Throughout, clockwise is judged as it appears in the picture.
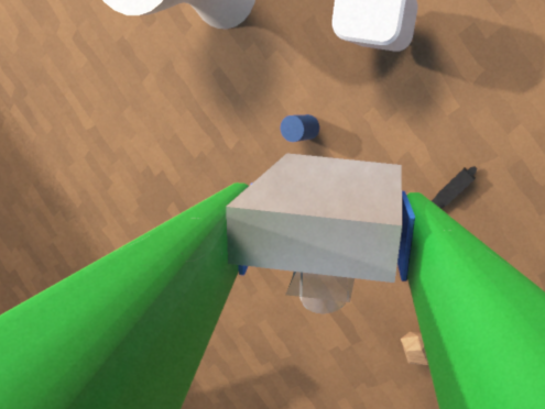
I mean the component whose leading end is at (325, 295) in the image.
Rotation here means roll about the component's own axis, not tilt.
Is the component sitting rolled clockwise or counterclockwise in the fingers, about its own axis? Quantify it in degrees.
7 degrees clockwise
